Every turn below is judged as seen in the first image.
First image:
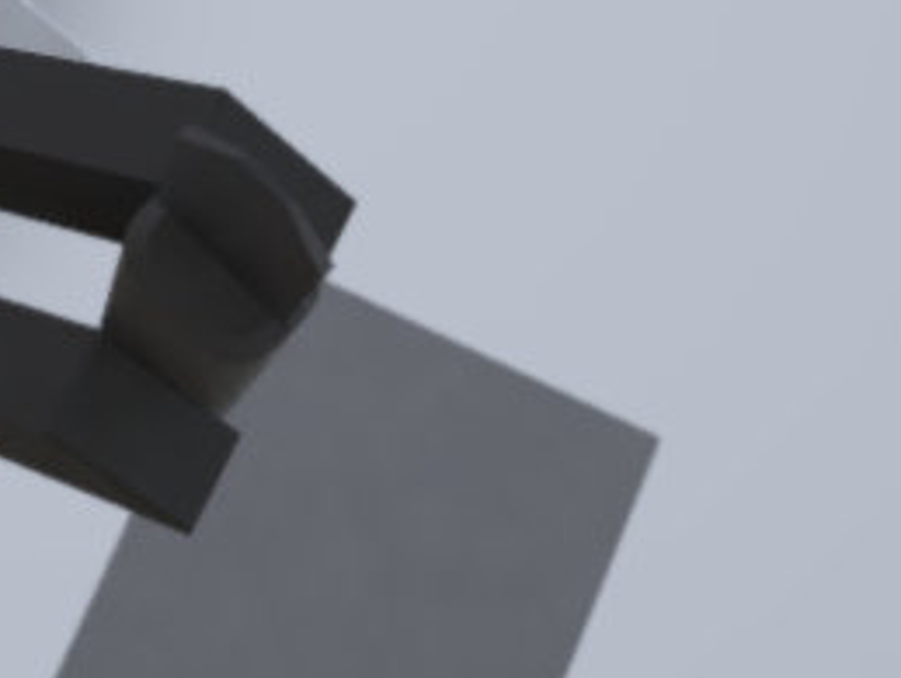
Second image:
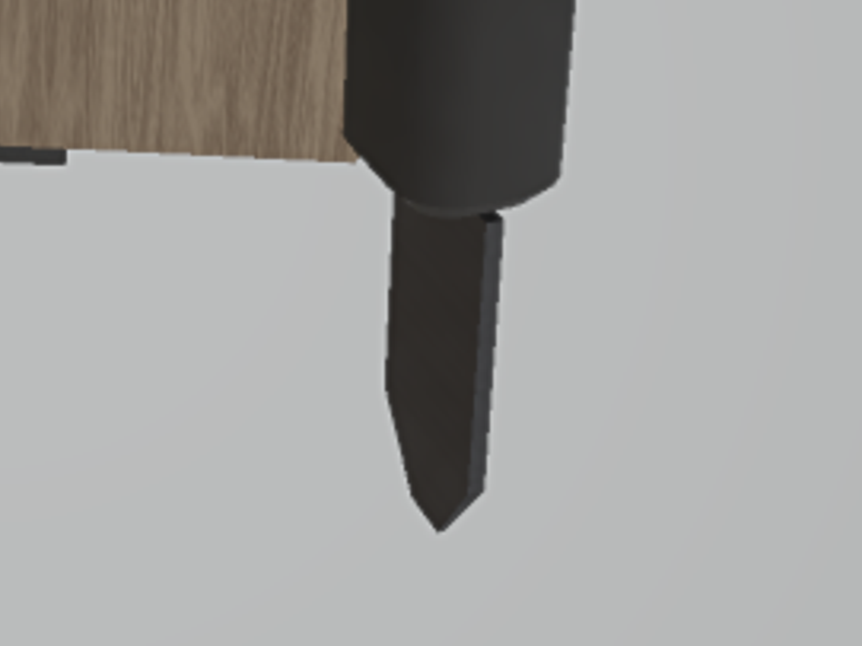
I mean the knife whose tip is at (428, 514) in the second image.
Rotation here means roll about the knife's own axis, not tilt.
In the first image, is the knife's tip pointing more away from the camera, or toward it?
Toward
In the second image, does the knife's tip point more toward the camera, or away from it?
Away
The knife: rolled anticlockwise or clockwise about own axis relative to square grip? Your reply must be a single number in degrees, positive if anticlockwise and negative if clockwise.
-16.7
